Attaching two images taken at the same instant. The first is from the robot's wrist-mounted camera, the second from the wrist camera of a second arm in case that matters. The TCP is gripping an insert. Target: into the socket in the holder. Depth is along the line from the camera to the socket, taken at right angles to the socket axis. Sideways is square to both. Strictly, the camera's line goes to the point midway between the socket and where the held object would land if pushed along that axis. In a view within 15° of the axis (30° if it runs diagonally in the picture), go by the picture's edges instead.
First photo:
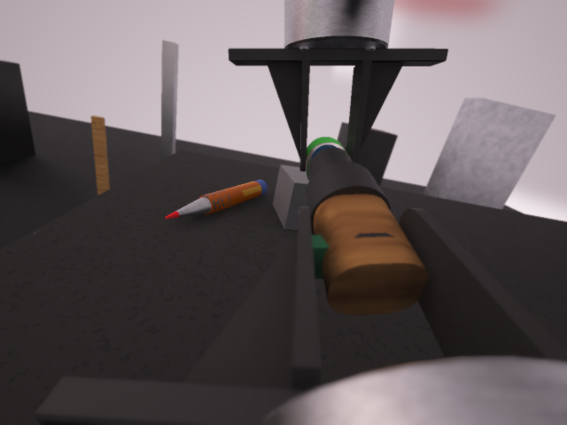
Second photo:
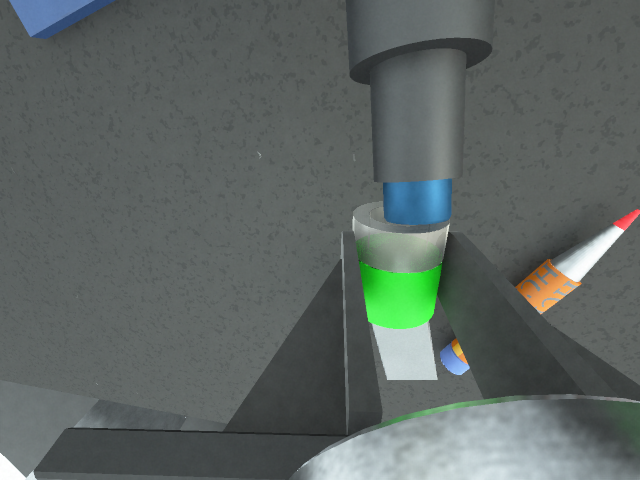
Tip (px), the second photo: (416, 218)
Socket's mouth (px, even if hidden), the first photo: (329, 170)
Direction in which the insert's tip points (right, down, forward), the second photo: [0.08, 0.97, 0.23]
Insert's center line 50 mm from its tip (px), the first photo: (346, 210)
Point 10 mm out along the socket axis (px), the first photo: (331, 175)
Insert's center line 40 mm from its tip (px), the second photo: (415, 52)
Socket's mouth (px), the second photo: (399, 215)
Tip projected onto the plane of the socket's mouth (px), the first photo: (325, 157)

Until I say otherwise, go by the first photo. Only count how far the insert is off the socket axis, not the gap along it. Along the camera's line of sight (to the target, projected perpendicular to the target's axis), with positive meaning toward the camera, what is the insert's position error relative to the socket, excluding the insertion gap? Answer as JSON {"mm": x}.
{"mm": 7.9}

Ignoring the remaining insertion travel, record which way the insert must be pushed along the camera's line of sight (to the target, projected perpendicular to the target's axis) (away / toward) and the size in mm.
Away, 7.9 mm
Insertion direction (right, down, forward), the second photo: [0.01, 0.91, 0.41]
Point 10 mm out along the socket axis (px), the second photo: (403, 181)
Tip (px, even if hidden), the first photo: (326, 158)
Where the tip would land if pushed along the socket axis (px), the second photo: (415, 224)

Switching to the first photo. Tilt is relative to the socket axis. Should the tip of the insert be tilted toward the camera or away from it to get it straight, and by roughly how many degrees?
Away from the camera, 11°

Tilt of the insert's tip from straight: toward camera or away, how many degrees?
Toward, 11°

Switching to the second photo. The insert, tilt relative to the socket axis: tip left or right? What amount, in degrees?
Right, 7°

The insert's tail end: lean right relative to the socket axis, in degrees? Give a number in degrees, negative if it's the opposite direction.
-7
